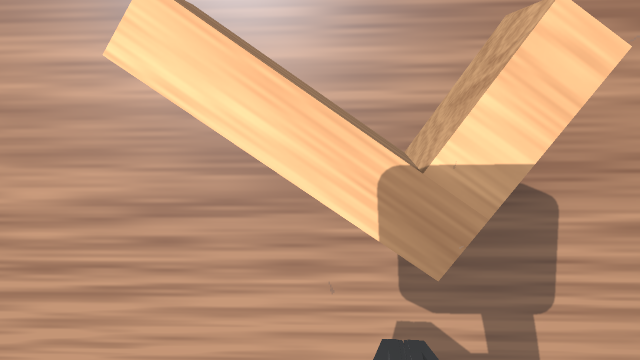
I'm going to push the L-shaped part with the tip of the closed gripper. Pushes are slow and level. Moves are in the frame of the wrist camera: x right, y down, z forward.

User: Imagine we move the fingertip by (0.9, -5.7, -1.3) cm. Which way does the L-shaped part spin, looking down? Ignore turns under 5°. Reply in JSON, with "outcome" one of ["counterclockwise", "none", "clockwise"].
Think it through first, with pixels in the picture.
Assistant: The push goes from (402, 346) to (454, 117).
In the picture, it goes mostly up.
The center of mass is at (367, 123). Projected to the push's height, it's at (370, 128).
The push's line passes right of the center of mass.
Pushing up, right of the center of mass, turns it counterclockwise.
Answer: {"outcome": "counterclockwise"}

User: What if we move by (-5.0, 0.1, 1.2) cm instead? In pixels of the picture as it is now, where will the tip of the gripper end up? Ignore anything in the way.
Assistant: (216, 332)

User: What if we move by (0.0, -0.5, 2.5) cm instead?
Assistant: (387, 300)

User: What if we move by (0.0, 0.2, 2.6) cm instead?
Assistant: (387, 323)
